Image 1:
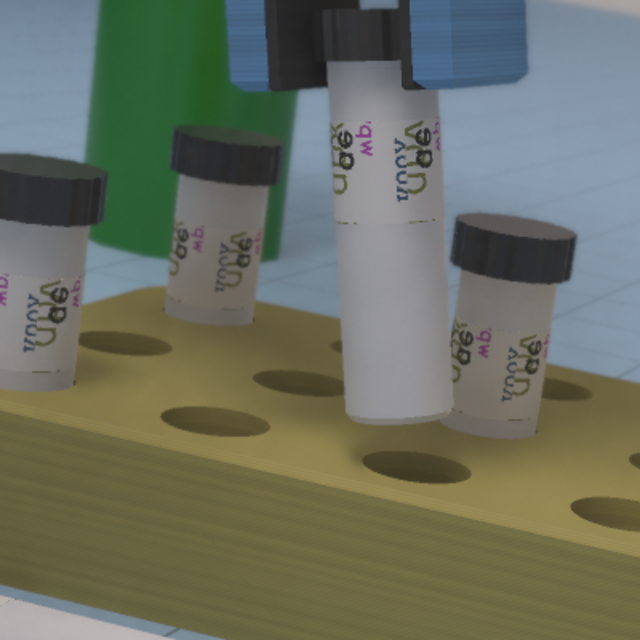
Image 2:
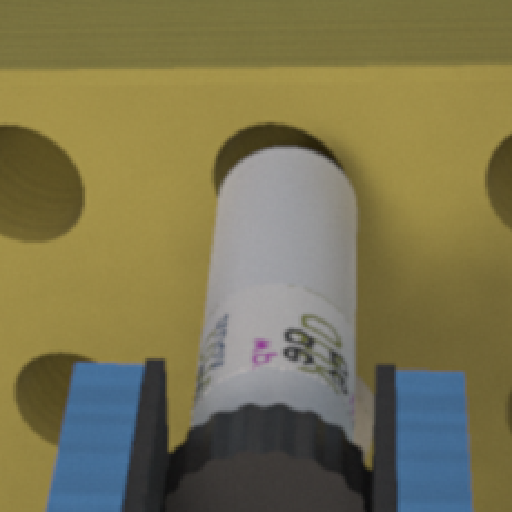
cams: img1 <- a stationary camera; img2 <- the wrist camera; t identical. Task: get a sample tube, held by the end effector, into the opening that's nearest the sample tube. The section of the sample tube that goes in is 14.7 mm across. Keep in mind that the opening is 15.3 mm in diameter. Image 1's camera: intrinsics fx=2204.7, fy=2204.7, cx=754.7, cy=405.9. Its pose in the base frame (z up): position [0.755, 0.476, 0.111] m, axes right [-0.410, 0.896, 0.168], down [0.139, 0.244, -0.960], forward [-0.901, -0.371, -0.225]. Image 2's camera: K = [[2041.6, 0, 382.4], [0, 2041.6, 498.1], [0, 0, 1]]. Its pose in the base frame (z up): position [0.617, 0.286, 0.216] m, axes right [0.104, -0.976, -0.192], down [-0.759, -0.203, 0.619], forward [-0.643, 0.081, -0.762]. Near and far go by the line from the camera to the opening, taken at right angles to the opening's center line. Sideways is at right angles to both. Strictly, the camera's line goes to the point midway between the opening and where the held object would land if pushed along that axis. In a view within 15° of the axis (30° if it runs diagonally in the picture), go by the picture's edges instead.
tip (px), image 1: x=400, y=415
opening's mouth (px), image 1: x=417, y=467
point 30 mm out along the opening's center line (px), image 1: x=446, y=257
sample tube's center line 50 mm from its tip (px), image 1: x=381, y=49
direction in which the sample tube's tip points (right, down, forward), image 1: [0.02, 0.98, 0.18]
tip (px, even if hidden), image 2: x=287, y=204
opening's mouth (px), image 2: x=280, y=185
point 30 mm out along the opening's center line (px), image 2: x=209, y=338
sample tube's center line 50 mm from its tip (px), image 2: x=268, y=497
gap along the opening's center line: 7.2 mm
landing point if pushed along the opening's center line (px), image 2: x=302, y=170
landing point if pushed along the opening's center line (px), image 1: x=393, y=465
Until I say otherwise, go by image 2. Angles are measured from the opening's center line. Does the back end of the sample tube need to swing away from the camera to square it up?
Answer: Yes
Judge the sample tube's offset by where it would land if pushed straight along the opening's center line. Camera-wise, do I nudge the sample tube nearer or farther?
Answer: farther
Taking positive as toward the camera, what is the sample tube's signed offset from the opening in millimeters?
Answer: +2.9 mm
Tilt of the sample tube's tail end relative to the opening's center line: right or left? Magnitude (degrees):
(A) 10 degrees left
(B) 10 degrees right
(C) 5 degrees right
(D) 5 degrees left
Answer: B
